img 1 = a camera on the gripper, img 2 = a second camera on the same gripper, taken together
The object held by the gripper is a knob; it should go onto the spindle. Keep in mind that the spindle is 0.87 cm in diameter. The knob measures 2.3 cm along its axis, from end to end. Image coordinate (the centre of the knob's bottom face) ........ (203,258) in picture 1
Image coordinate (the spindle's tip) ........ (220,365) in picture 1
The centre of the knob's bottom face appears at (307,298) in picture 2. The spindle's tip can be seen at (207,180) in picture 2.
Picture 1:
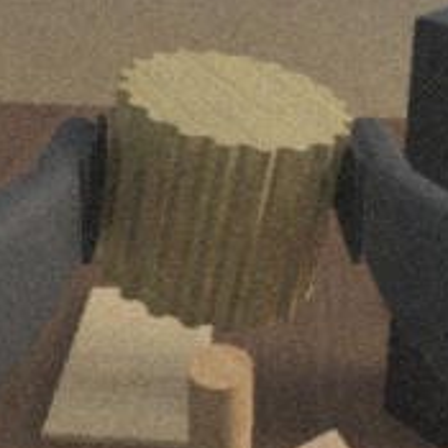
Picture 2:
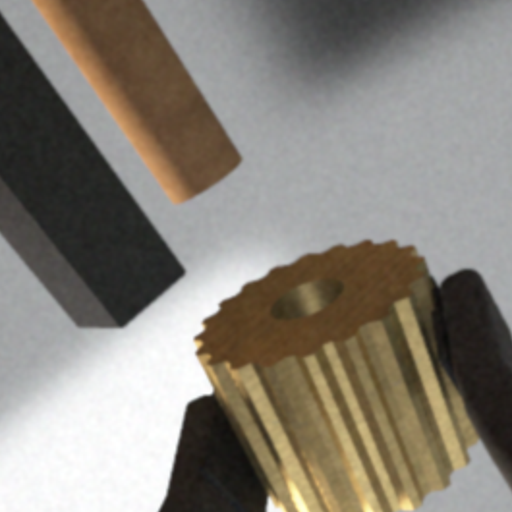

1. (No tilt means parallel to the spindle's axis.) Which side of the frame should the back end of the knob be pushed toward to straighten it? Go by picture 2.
Right
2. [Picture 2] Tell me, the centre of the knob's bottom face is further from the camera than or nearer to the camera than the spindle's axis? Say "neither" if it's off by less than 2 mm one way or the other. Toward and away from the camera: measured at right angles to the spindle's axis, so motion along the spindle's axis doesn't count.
neither
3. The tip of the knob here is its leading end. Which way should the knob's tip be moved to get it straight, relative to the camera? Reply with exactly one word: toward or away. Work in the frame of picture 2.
away
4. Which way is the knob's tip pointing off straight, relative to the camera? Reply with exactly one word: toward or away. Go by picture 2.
toward
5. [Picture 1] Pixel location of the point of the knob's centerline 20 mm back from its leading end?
(232,116)
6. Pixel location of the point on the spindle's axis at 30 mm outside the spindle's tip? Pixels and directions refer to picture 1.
(221,162)
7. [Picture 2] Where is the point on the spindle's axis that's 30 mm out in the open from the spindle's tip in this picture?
(349,395)
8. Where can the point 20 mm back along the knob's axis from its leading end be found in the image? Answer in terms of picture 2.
(365,436)
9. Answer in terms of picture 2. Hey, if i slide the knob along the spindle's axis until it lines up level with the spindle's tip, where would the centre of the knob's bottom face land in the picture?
(224,170)
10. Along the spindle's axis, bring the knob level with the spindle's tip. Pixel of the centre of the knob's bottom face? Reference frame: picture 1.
(204,365)
